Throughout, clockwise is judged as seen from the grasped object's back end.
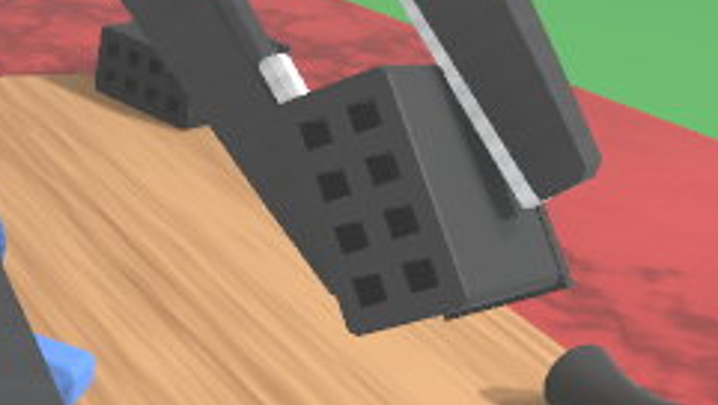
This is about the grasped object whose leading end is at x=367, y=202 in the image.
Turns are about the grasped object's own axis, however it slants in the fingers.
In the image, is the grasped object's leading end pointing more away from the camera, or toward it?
toward

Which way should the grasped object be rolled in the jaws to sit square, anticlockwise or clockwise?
clockwise

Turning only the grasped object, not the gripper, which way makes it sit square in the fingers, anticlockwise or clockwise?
clockwise
